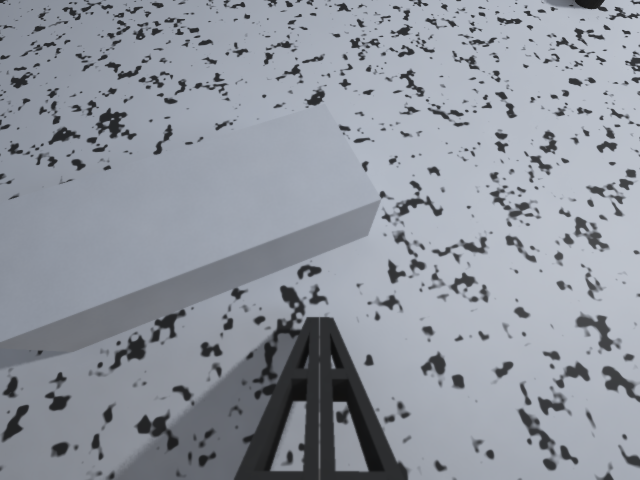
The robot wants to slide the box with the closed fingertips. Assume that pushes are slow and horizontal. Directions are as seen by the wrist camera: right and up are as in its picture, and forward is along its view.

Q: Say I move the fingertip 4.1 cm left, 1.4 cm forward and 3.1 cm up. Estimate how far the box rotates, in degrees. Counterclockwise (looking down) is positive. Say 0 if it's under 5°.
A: 0

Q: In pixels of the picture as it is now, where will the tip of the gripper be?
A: [225, 242]
